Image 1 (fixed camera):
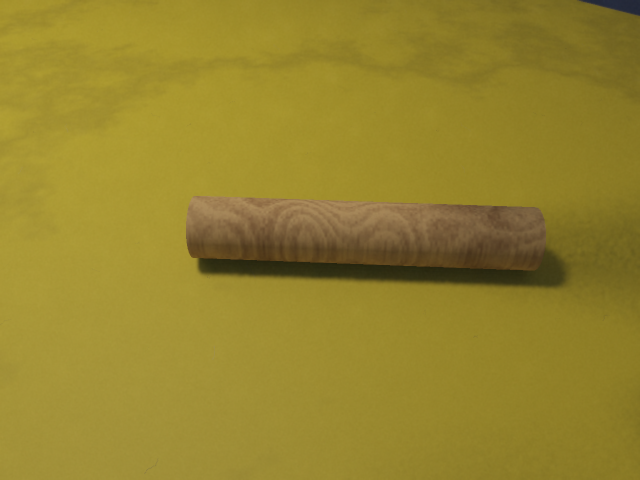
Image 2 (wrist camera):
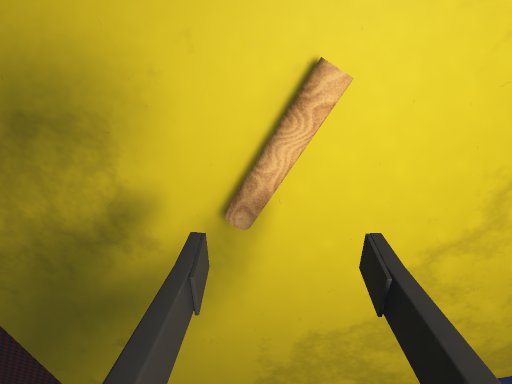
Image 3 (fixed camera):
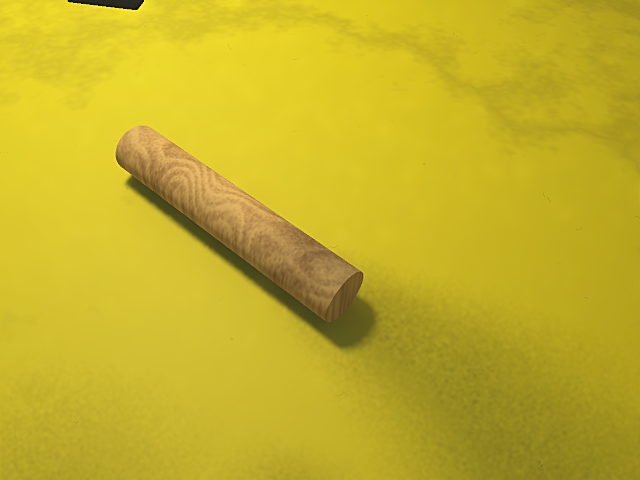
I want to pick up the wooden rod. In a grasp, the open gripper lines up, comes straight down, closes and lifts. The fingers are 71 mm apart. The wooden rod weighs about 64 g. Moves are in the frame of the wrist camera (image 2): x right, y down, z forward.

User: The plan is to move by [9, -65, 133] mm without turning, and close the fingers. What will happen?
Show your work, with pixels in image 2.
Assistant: Open fingertips: [241, 148] and [321, 148]
Their height above the table: 6 mm
Way in: clear.
The fingers overlap it by 23 mm from their tips.
Width at the pads: 45 mm
Once gripped, the pads press on it about 5° from head-on.
Weight: about 64 g
Center of mass: [281, 152], 1 mm horizontally from the middle of where it's gripped
The pads can hold that.
Answer: It's held firmly, and lifts cleanly.

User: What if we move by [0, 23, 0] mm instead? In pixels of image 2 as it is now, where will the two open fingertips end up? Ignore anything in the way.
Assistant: [207, 299] and [361, 301]

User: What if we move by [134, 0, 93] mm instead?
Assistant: [403, 227] and [498, 227]

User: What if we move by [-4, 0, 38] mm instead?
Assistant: [210, 238] and [332, 238]

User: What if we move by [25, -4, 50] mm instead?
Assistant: [260, 228] and [375, 229]

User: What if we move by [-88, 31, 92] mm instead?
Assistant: [110, 268] and [203, 268]

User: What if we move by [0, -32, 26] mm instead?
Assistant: [215, 182] and [345, 182]

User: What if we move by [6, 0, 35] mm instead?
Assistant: [228, 238] and [352, 239]
